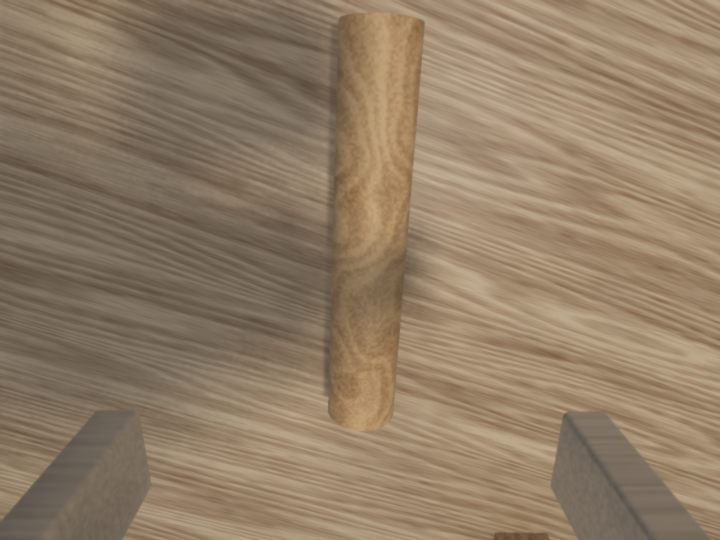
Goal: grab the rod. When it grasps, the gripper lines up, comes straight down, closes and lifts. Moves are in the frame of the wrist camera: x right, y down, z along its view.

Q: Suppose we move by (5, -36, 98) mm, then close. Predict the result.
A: It slips out of the fingers as they lift.

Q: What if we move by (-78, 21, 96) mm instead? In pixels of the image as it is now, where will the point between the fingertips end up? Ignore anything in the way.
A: (145, 402)

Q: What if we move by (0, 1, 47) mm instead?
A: (355, 379)
